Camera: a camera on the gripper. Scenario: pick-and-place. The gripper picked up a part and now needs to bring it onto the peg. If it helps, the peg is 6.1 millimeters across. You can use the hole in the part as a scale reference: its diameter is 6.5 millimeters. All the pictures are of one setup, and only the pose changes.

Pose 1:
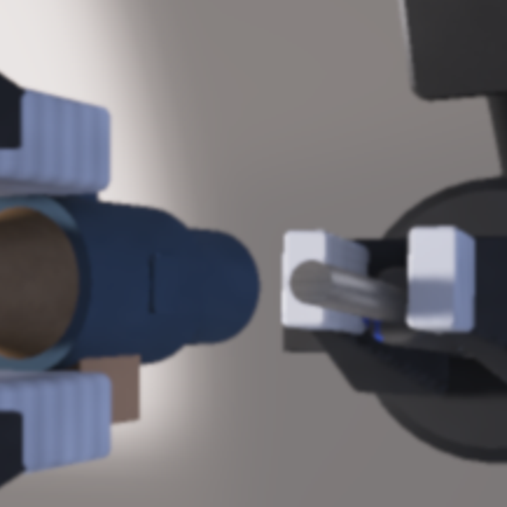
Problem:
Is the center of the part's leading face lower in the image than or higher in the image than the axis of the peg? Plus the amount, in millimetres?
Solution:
3 mm lower

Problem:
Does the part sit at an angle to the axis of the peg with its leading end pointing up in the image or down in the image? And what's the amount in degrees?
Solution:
6 degrees up

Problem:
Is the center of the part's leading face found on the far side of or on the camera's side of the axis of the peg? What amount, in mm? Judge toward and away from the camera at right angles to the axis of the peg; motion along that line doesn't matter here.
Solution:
3 mm to the far side
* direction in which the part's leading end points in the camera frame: [0.56, -0.01, 0.83]
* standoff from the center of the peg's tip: 24 mm

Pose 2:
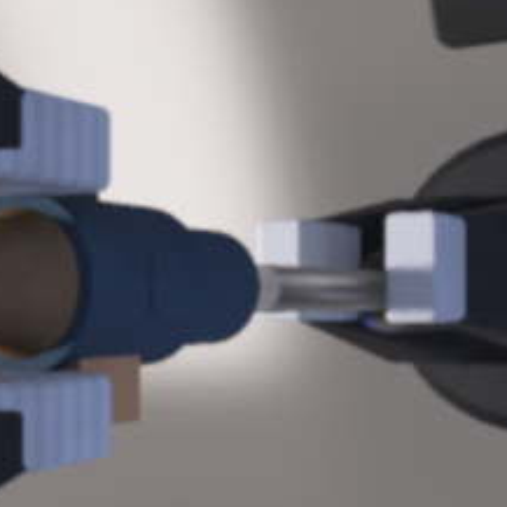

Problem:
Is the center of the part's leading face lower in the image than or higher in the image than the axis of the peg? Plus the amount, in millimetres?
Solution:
0 mm

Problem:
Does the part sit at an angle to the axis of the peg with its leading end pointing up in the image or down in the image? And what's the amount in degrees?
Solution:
0 degrees

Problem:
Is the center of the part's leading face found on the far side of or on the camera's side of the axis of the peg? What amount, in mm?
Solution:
0 mm
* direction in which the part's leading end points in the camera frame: [0.56, -0.01, 0.83]
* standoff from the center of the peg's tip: 11 mm

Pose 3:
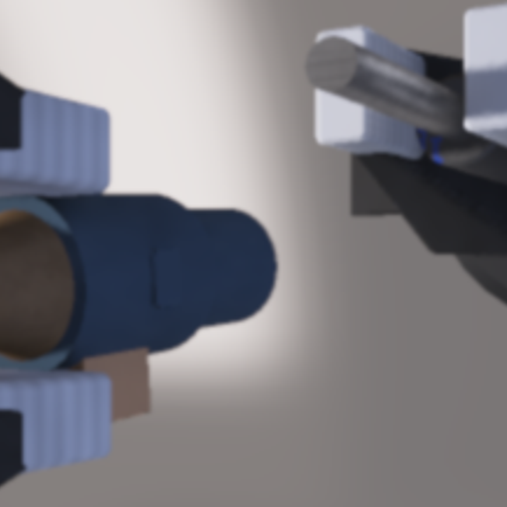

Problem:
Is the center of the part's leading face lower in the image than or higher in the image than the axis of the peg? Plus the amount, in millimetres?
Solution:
24 mm lower

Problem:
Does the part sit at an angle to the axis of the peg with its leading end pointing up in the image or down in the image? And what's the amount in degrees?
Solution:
6 degrees up

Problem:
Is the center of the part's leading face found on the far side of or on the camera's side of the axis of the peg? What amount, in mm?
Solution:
5 mm to the far side
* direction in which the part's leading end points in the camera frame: [0.62, -0.09, 0.78]
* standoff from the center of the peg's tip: 2 mm

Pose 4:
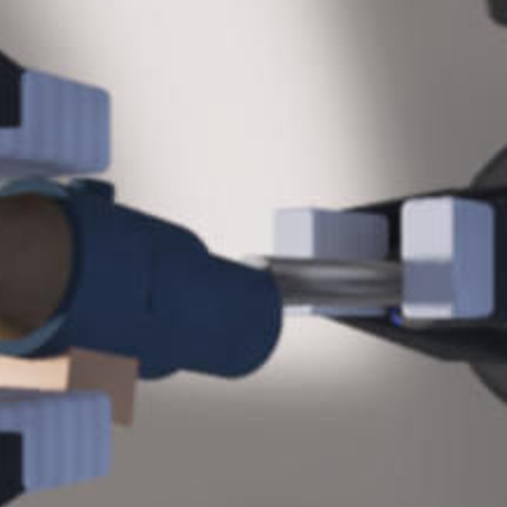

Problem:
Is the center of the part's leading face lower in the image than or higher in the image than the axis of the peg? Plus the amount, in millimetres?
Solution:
5 mm lower

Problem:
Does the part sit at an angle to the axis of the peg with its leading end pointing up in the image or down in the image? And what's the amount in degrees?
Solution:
10 degrees down

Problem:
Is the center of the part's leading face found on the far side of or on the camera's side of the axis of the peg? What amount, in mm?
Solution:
0 mm
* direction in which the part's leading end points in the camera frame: [0.64, 0.16, 0.75]
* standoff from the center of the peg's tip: 3 mm
